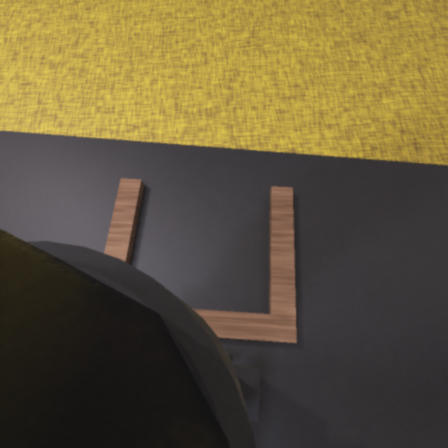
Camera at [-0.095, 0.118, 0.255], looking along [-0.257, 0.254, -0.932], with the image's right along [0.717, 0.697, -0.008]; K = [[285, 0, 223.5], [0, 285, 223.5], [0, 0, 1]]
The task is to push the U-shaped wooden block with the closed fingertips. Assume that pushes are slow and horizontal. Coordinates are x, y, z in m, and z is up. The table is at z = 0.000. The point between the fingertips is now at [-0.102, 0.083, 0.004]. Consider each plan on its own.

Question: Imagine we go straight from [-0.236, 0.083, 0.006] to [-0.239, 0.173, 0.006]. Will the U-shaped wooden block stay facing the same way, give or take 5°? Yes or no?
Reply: No

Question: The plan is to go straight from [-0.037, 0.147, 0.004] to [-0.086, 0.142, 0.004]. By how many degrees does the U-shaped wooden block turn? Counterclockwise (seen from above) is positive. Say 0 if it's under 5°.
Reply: 10

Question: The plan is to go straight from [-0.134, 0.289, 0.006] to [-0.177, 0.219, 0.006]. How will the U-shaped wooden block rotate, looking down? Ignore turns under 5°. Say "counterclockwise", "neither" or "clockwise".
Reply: neither
